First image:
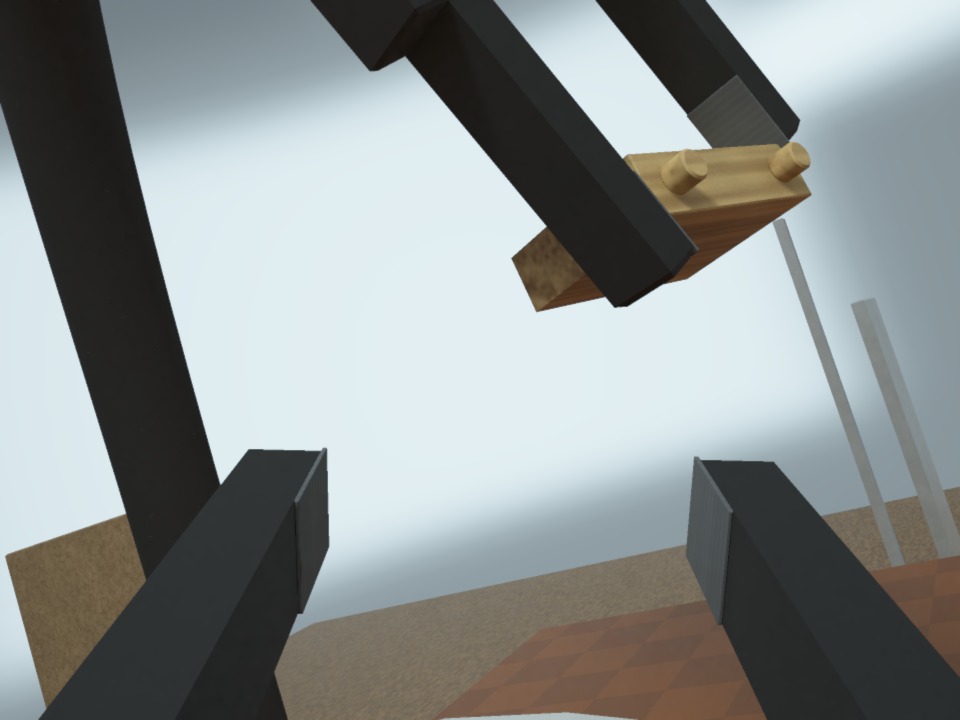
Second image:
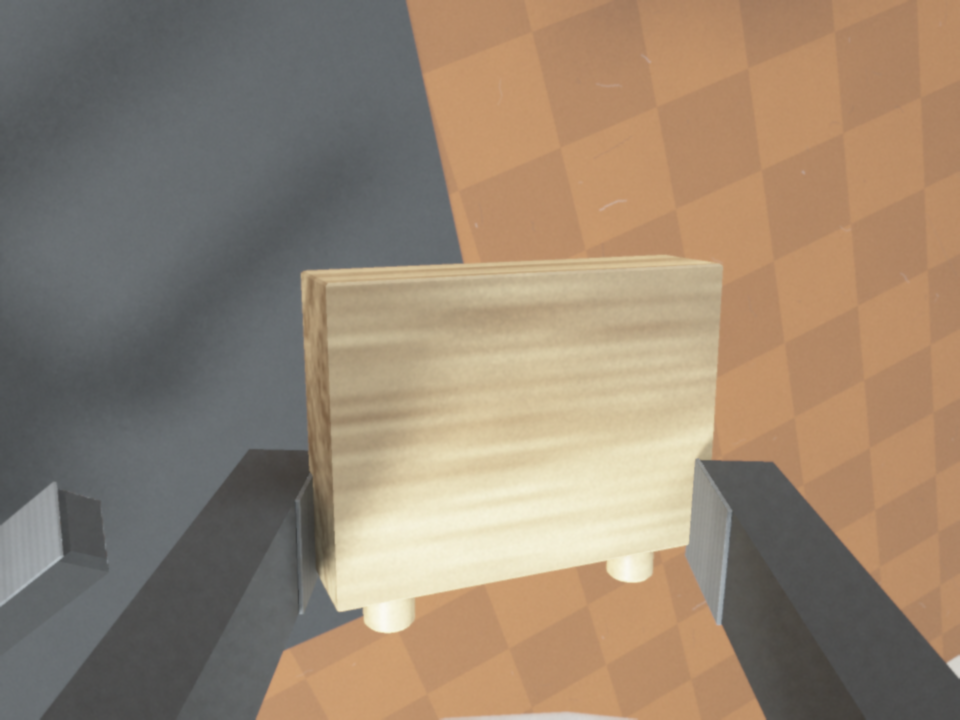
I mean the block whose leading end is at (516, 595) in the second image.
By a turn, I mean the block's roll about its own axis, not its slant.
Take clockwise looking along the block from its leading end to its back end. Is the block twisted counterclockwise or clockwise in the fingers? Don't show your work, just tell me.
Clockwise
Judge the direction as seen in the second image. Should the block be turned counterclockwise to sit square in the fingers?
No
